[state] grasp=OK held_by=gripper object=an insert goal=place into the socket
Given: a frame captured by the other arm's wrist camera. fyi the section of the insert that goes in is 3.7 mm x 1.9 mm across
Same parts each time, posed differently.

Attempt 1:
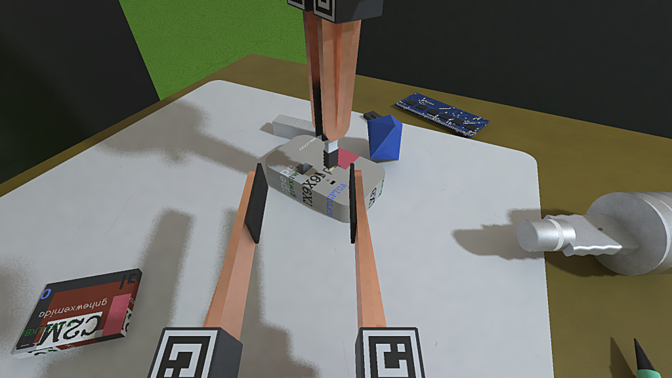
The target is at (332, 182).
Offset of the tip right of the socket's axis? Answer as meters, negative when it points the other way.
-0.002

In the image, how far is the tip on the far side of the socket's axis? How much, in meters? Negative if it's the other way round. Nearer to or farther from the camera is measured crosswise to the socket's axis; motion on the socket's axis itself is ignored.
0.003

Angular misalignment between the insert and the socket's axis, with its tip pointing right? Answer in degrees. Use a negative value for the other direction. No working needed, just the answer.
0

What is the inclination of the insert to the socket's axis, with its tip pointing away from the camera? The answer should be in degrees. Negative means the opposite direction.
0

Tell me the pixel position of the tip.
(330, 171)

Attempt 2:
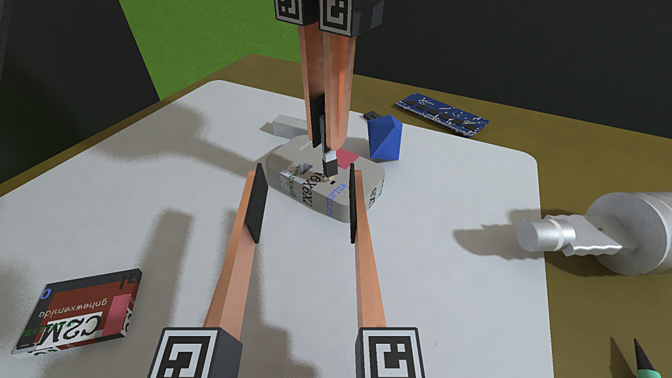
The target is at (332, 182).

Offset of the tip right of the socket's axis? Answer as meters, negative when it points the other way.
-0.001

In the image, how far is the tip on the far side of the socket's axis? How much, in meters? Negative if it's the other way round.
-0.001

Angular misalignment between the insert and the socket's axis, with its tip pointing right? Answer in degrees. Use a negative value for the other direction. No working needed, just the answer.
4

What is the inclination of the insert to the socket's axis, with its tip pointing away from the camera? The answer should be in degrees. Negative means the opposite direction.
0

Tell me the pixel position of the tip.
(331, 179)

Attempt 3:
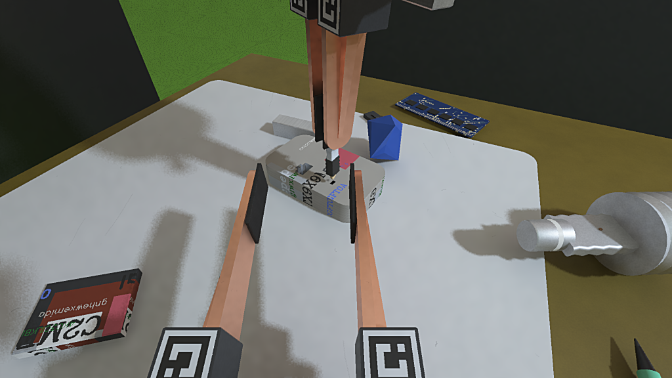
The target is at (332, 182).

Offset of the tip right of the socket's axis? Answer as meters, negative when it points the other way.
0.000

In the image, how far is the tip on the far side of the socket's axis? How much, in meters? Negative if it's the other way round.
-0.002

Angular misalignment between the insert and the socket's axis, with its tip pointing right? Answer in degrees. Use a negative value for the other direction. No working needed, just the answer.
2

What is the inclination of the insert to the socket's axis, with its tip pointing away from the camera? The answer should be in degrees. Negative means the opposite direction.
-1

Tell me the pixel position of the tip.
(332, 178)

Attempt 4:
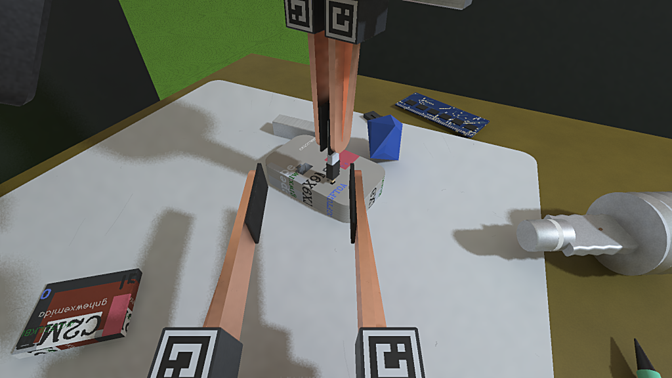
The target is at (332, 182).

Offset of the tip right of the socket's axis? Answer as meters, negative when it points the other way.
0.000

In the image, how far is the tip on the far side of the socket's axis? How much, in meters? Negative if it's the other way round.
0.000

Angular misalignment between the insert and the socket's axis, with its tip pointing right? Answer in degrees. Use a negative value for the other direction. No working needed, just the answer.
0

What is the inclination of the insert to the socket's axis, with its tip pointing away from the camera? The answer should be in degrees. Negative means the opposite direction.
0

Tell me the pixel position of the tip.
(332, 181)

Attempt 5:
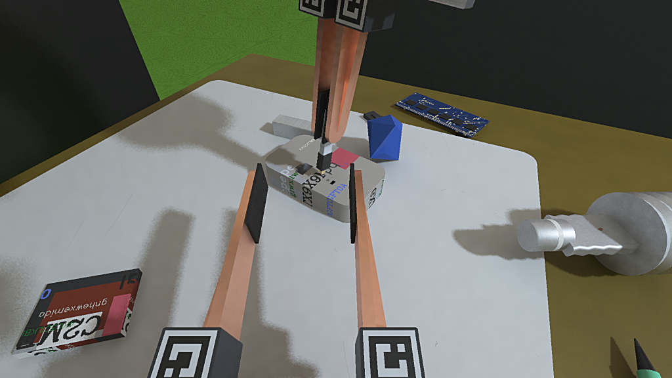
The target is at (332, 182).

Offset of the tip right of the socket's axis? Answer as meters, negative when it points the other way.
-0.007

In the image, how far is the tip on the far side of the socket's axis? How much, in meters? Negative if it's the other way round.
0.006

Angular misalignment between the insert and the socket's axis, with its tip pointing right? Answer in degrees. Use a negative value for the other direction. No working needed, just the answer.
-7

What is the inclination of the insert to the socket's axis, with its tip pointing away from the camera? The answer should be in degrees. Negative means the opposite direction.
-3

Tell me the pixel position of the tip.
(322, 173)

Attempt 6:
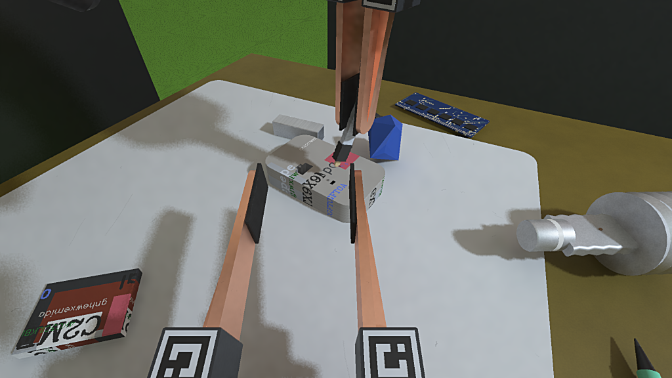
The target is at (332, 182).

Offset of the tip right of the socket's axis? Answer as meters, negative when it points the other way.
0.002

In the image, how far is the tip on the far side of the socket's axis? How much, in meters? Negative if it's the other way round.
0.003

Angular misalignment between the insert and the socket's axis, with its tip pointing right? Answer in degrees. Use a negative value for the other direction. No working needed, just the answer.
-19

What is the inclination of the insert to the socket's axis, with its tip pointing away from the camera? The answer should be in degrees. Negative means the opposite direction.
-10

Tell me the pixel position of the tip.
(335, 166)
